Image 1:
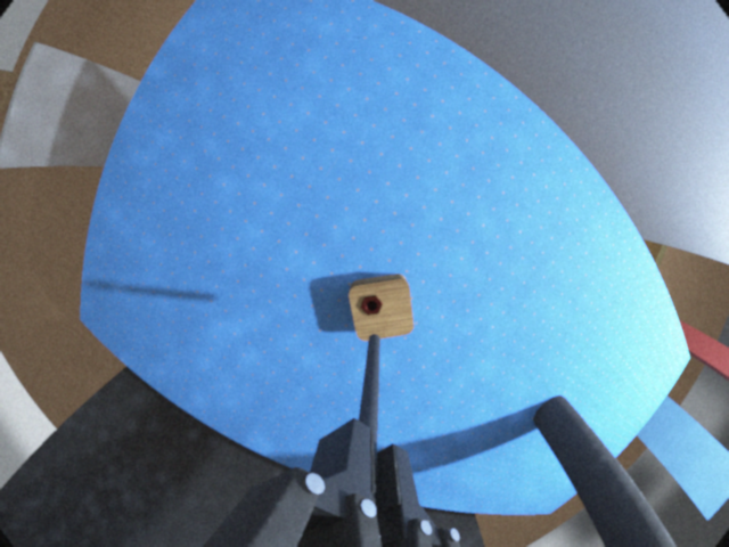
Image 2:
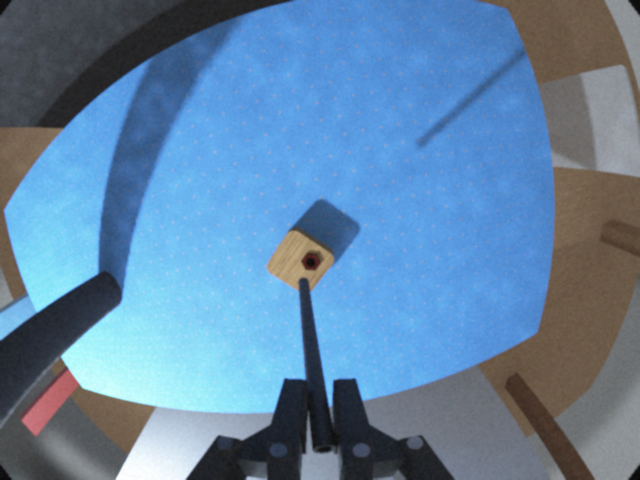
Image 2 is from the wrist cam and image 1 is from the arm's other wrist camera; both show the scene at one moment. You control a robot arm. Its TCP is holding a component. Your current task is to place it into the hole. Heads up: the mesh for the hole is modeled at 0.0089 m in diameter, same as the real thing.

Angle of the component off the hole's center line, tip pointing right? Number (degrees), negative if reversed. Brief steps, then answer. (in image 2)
Tip at (303, 282)
50 mm back along its center line: (307, 322)
If it were straight, that would be at (298, 321)
The difference has a component of 9.9 px right
At about 1.87 px/mm, that's 9.9 / 1.87 = 5.3 mm
Its rear end leans asin(5.3 / 50) = 6° that way, so its tip points left
Answer: -6

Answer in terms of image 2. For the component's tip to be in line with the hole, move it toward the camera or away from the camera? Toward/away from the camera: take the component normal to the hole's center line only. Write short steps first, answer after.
Image 2: tip at (303, 282), hole at (310, 262)
Image 1: tip at (374, 339), hole at (371, 306)
Let g be the gap along the axis, d the offset away from image 2's camera, and s the offset to the right in image 2
s ≈ -4.2 mm
In image 2 it looks 14.6 mm out along the axis: 0.36 g + 0.93 d + 0.02 s = 14.6
In image 1 it looks 21.8 mm out along the axis: 0.37 g - 0.51 d - 0.78 s = 21.8
Solving: g = 46.8 mm, d = -2.3 mm
Answer: away
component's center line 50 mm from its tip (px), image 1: (371, 379)
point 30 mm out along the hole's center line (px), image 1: (372, 321)
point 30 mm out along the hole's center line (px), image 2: (309, 275)
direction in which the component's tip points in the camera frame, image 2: [-0.11, -0.28, 0.95]
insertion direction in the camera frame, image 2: [0.00, -0.27, 0.96]
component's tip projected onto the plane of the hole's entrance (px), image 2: (306, 259)
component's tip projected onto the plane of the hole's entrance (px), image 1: (372, 311)
